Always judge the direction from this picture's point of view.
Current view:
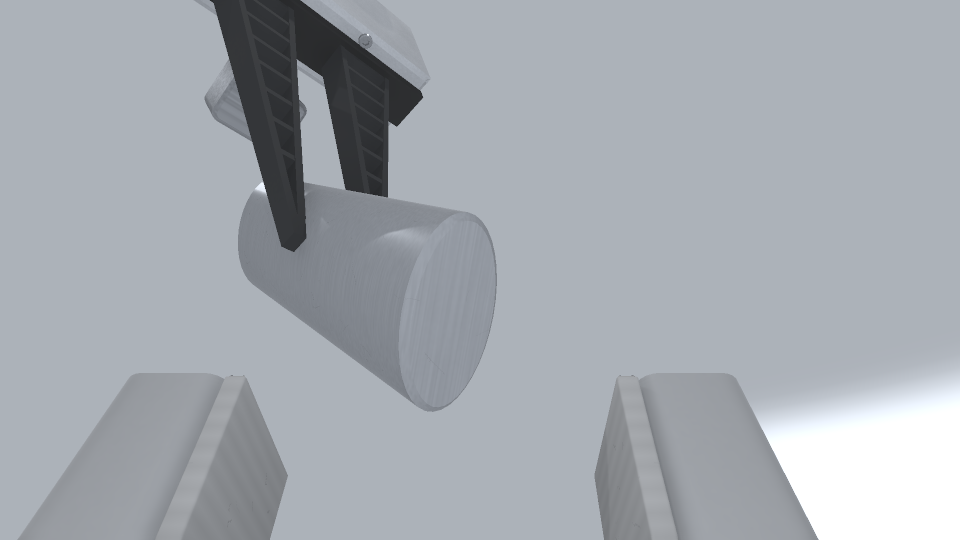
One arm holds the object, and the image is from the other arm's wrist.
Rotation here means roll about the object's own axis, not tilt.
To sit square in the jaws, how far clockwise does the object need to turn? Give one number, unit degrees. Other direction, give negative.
17.2
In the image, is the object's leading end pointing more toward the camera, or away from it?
Toward
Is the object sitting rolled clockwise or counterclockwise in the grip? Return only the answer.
Counterclockwise
